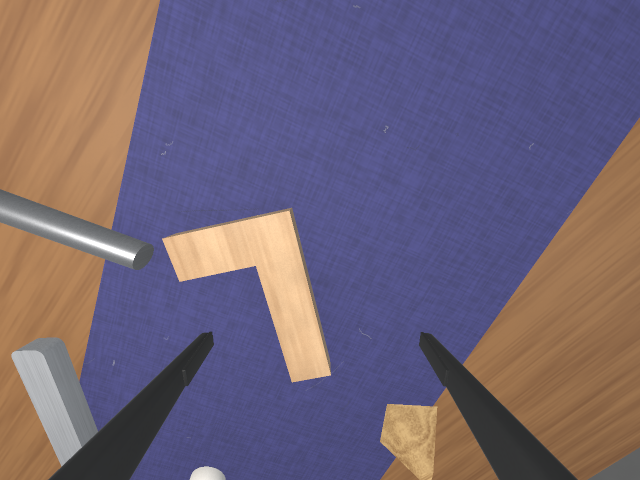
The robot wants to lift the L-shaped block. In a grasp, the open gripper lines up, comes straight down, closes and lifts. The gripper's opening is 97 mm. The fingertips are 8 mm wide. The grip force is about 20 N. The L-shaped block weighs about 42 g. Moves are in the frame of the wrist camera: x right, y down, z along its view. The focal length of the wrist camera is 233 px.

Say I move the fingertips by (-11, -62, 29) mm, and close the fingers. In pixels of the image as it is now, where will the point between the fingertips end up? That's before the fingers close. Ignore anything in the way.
(298, 213)

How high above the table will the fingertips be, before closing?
12 mm

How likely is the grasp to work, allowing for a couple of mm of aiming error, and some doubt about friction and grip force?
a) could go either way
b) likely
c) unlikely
c

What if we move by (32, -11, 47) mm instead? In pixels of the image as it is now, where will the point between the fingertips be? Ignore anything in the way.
(365, 292)

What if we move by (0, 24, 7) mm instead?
(316, 378)

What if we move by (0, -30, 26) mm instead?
(317, 268)

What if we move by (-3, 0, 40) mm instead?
(312, 312)

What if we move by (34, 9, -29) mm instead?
(413, 398)

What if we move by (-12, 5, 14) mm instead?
(293, 336)

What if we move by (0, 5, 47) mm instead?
(317, 315)
